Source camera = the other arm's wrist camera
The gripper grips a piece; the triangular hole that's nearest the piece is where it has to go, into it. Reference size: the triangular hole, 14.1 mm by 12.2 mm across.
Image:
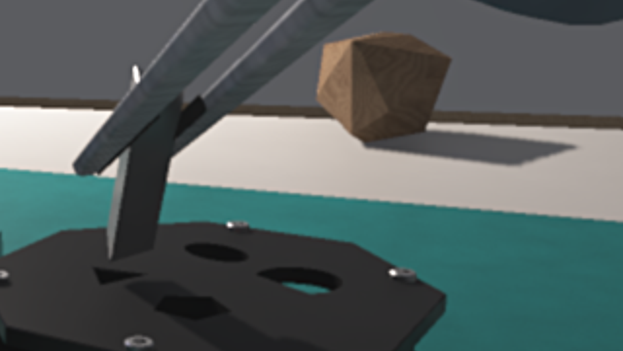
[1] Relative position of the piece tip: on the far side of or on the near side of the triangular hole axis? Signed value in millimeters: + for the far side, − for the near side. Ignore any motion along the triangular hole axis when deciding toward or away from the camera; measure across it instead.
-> +4
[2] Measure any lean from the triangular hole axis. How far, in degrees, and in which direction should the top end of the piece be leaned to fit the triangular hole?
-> 7° to the left
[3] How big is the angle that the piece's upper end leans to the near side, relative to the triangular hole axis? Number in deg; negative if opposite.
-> +21
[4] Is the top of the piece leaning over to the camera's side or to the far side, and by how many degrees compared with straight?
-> To the camera's side, 21 degrees.
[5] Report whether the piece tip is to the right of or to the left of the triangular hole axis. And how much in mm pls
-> 2 mm right
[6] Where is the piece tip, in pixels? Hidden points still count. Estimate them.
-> (123, 248)
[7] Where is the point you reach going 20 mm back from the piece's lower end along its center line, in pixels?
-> (134, 187)
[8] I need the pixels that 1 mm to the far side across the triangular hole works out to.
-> 1.2
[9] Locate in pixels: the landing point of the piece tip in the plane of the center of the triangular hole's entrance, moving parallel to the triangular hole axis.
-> (122, 270)
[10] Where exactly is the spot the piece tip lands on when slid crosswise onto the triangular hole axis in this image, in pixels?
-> (113, 252)
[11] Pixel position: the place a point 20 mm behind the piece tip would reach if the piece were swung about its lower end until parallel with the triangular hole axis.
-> (124, 175)
